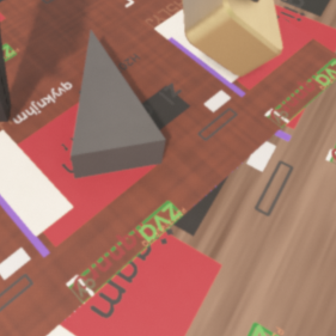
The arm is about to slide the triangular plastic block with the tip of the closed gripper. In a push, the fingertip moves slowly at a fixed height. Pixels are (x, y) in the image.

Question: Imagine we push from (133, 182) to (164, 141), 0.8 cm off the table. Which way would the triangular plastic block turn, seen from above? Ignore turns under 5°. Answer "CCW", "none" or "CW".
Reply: CCW
